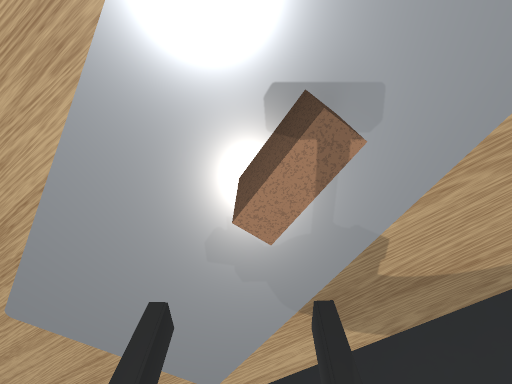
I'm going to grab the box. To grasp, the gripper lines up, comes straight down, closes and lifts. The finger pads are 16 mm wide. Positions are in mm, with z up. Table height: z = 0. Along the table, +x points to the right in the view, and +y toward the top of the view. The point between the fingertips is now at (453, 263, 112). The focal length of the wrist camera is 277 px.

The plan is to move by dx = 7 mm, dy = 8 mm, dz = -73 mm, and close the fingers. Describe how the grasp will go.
It's held firmly, and lifts cleanly.
